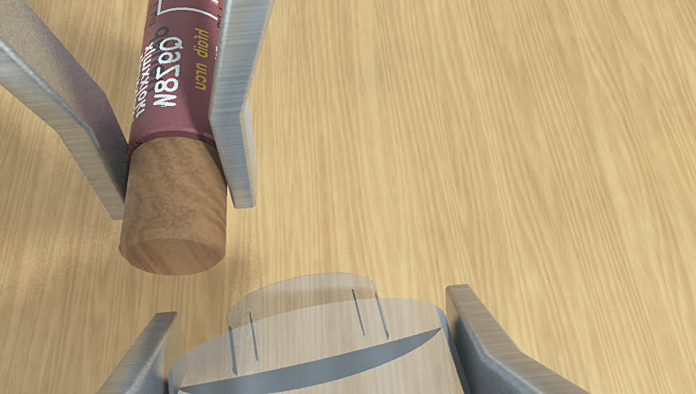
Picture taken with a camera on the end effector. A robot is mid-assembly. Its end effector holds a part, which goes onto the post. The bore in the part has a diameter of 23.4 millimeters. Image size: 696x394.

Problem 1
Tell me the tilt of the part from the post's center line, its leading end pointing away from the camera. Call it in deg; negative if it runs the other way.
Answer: 1
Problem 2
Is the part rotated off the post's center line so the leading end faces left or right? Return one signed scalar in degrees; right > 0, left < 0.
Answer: -8
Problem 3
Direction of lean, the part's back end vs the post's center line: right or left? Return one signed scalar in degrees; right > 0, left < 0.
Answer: 8
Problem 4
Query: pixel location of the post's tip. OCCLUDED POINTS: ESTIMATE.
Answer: [173, 258]
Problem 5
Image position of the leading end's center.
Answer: [302, 305]
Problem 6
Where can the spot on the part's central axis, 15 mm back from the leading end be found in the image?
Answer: [316, 373]
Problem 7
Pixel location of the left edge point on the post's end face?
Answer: [126, 258]
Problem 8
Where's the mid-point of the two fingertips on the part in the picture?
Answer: [315, 328]
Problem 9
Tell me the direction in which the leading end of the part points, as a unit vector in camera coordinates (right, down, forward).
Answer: [-0.22, -0.84, 0.50]
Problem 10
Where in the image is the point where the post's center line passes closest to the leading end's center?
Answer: [168, 312]
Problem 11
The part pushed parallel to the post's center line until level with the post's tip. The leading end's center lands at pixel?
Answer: [300, 253]
